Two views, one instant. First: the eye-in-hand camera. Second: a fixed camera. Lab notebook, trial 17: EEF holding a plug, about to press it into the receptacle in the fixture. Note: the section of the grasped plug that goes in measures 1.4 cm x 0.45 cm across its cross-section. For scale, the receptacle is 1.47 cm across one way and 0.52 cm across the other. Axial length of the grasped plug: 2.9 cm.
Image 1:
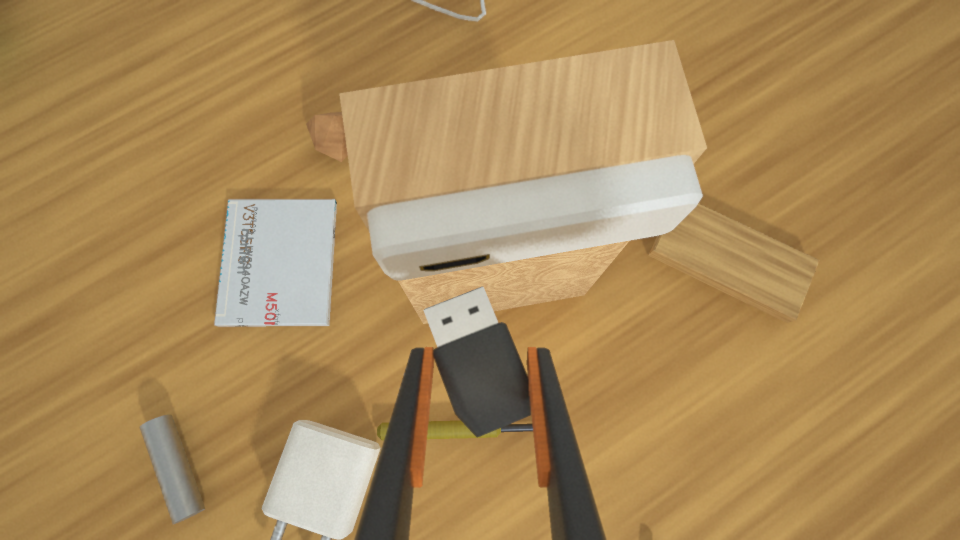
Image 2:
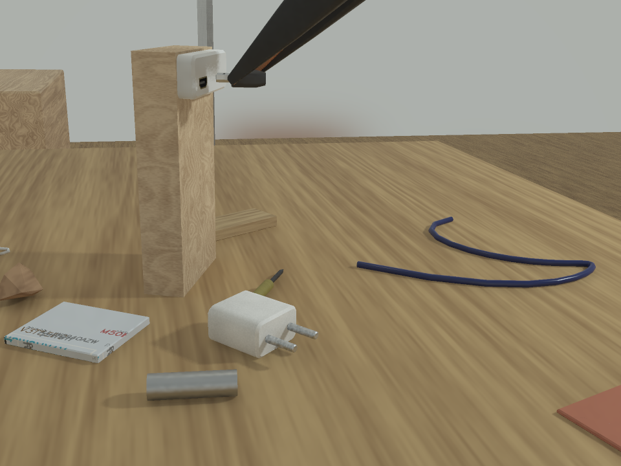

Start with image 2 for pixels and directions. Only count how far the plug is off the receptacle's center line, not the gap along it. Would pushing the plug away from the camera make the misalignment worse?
No
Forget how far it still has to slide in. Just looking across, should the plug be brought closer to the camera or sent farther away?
farther away
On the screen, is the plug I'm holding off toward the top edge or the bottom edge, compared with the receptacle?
top
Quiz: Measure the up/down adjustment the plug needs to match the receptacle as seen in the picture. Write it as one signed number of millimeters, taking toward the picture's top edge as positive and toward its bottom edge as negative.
-3 mm
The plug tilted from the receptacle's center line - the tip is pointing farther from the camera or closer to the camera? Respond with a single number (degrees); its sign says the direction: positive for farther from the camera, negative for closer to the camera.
-11
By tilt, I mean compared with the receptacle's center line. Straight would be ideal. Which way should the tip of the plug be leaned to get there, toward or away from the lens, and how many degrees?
Away from the lens, 11°
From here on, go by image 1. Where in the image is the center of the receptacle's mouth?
(455, 263)
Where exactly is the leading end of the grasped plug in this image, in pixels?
(453, 299)
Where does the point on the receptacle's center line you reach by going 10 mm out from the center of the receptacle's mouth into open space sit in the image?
(462, 305)
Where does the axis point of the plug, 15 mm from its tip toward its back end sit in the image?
(478, 363)
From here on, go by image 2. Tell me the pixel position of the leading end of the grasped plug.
(216, 77)
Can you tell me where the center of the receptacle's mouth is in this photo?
(203, 82)
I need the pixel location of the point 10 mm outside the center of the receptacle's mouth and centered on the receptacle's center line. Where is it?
(219, 83)
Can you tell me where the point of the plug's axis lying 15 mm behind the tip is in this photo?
(242, 78)
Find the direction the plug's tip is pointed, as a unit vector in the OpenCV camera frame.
[-1.00, -0.01, -0.06]
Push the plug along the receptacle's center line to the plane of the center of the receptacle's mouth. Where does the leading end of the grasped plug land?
(202, 77)
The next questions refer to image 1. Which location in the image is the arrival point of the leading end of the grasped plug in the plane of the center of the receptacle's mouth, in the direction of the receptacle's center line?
(447, 261)
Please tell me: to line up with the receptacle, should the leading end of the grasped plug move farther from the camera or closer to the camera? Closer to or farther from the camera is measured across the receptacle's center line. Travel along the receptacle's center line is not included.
Farther
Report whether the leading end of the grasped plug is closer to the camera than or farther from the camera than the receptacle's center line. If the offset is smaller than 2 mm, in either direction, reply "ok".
Closer
